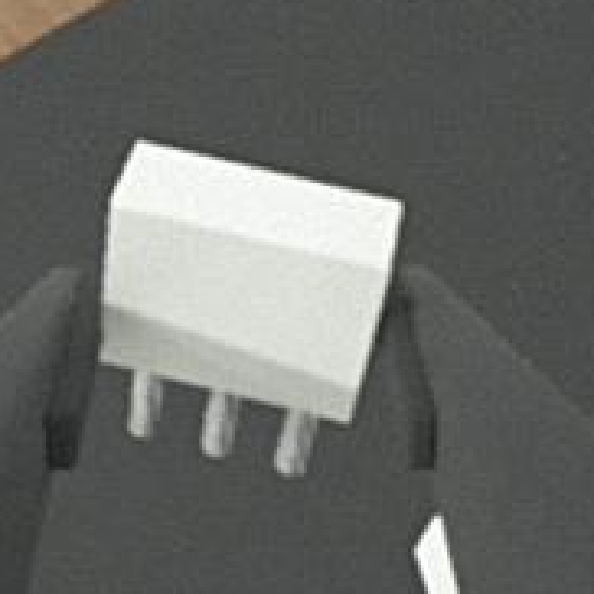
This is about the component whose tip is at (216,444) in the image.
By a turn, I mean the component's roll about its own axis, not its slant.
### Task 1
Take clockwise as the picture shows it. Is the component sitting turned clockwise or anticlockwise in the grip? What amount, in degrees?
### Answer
12° clockwise

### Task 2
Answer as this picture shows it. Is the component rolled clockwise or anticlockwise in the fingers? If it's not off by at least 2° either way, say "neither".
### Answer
Clockwise

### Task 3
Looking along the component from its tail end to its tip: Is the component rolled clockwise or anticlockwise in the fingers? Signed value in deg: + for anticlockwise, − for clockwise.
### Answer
-12
